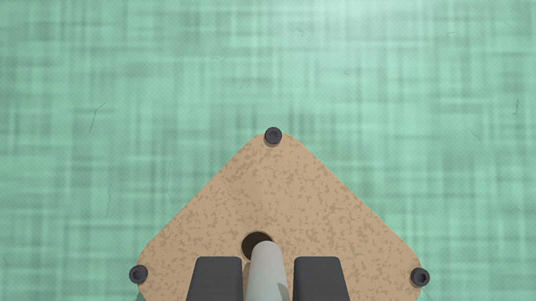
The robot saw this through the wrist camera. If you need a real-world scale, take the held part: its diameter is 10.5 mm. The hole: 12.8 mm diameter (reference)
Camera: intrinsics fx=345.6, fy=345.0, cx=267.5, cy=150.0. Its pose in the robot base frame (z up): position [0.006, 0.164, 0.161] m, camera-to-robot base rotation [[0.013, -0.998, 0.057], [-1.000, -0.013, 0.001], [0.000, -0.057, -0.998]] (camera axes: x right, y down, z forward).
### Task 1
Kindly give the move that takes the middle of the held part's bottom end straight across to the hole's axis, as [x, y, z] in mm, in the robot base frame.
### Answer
[0.0, 3.5, 0.0]
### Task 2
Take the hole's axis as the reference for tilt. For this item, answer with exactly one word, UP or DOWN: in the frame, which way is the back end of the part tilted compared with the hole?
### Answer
DOWN
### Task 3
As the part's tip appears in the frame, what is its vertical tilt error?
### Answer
Tip tilted up
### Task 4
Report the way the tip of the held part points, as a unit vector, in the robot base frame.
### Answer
[0.03, 0.01, -1.00]
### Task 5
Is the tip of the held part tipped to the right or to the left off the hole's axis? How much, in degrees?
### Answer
0 deg
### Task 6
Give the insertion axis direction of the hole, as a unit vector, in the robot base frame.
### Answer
[0.00, 0.00, -1.00]
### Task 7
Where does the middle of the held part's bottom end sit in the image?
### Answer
x=266, y=256
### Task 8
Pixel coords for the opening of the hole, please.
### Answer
x=257, y=249
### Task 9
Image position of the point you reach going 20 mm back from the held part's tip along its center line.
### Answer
x=267, y=276
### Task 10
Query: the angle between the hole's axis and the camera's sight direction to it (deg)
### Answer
13
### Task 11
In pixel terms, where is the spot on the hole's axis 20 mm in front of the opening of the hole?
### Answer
x=255, y=263
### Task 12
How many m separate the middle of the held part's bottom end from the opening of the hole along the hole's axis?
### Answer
Hard to tell when looking along the axis: probably 0.001 to 0.015 m. A side view would help.
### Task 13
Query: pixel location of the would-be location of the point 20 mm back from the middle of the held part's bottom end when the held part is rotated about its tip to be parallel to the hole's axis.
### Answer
x=266, y=273
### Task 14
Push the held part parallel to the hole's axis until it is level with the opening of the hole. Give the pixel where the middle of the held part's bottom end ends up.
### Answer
x=266, y=249
